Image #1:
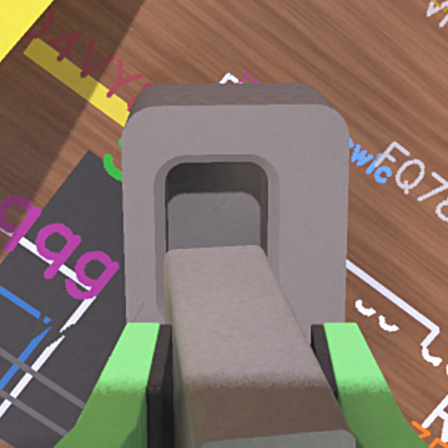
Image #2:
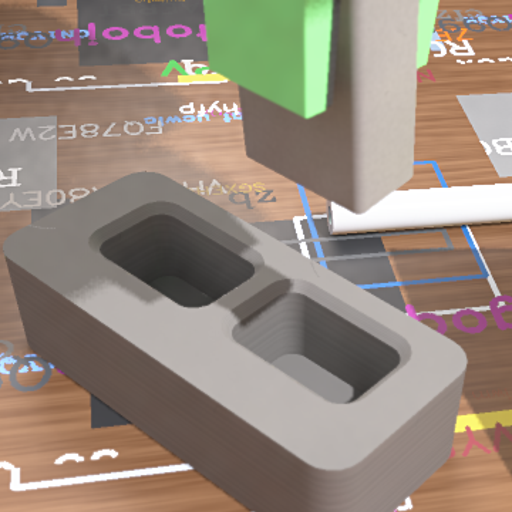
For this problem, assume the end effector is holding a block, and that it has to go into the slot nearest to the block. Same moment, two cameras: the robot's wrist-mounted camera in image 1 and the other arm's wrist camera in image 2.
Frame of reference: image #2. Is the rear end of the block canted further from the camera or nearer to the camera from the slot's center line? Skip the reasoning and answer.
Nearer
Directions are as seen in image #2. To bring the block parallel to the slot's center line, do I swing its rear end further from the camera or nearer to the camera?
Further
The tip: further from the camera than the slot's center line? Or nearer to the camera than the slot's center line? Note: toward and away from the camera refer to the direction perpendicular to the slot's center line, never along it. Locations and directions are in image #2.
Further
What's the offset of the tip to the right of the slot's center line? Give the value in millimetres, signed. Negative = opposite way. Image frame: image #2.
1.5
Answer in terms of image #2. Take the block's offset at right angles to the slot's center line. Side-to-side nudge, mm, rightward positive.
-1.5 mm
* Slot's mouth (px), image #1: [217, 243]
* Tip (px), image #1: [214, 331]
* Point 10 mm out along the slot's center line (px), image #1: [219, 262]
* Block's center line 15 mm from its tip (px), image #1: [228, 383]
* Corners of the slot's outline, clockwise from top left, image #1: [163, 165], [269, 163], [268, 317], [166, 320]
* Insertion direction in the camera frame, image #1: [-0.06, -0.19, 0.98]
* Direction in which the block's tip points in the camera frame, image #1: [-0.15, -0.19, 0.97]
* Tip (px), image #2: [328, 164]
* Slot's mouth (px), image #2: [315, 337]
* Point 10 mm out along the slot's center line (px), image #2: [316, 297]
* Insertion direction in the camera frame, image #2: [-0.07, 0.68, 0.73]
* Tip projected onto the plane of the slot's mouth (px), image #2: [323, 334]
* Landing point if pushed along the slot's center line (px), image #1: [209, 240]
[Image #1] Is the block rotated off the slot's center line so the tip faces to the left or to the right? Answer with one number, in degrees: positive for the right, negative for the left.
-5.1
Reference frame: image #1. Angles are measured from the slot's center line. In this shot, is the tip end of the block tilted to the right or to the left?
It's tilted to the left.
